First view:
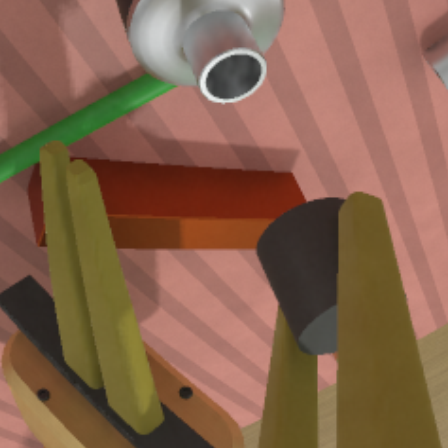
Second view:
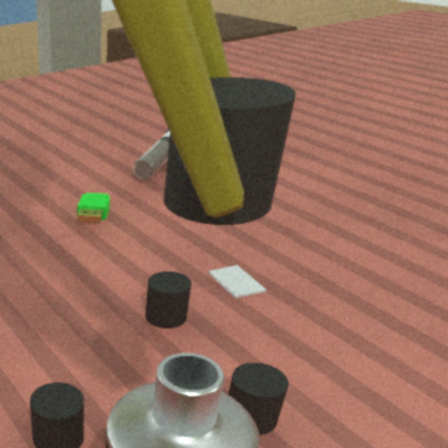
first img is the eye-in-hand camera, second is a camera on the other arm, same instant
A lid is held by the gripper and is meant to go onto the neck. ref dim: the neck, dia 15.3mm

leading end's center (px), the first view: (307, 232)
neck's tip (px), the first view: (233, 77)
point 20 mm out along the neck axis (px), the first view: (266, 144)
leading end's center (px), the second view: (216, 202)
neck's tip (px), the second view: (190, 372)
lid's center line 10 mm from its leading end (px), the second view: (224, 148)
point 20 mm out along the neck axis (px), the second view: (201, 299)
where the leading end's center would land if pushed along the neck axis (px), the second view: (190, 373)
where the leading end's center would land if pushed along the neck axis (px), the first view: (232, 79)
